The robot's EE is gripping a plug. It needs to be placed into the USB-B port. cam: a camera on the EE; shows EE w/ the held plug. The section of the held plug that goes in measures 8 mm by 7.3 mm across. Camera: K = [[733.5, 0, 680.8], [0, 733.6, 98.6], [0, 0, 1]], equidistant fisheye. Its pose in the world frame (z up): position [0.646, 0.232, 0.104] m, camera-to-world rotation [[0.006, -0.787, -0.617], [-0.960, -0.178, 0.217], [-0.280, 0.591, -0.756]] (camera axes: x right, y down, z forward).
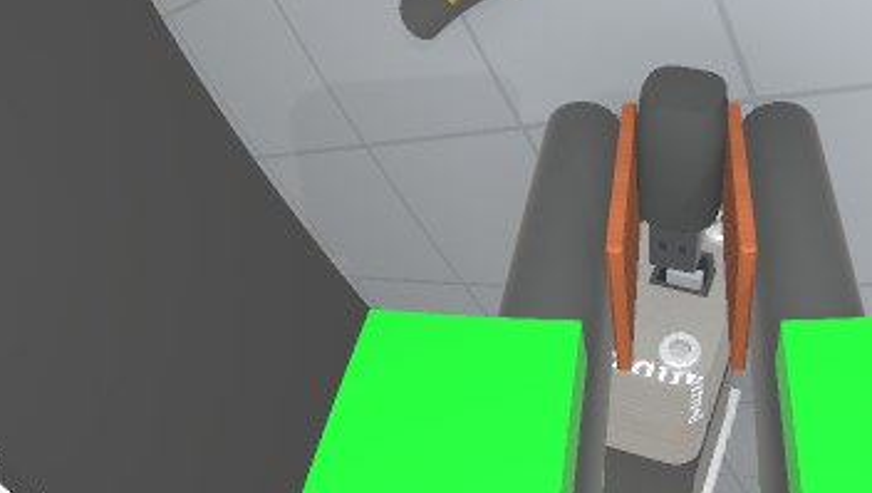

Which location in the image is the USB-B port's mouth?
(685, 269)
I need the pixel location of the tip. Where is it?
(677, 254)
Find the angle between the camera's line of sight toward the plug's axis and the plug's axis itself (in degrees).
42 degrees
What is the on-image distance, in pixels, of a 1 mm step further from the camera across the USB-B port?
4.4
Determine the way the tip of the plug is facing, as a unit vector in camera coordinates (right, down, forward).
[-0.03, 0.81, 0.59]
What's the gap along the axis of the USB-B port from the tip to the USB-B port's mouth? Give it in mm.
3.5 mm
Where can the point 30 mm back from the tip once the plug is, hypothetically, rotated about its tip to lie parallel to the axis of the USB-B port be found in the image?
(683, 124)
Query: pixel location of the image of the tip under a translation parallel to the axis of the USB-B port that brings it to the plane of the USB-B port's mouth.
(676, 267)
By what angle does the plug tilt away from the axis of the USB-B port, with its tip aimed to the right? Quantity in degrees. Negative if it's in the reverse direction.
0
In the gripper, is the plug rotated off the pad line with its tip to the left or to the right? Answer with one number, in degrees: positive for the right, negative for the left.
-2
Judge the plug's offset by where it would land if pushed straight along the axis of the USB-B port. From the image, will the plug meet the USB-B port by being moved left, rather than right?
No
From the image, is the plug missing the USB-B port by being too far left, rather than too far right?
Yes
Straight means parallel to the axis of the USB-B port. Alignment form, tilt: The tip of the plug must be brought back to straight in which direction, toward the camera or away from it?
The tip must be brought back 2° away from the camera.
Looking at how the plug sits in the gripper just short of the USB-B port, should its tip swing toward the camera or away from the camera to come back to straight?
Its tip should swing 2° away from the camera.
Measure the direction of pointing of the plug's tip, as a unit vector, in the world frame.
[-1.00, 0.01, 0.04]
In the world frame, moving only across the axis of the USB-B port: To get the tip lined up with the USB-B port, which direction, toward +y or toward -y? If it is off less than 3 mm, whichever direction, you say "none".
none
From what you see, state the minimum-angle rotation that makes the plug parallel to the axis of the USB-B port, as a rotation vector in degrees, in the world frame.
[0, -2, -1]
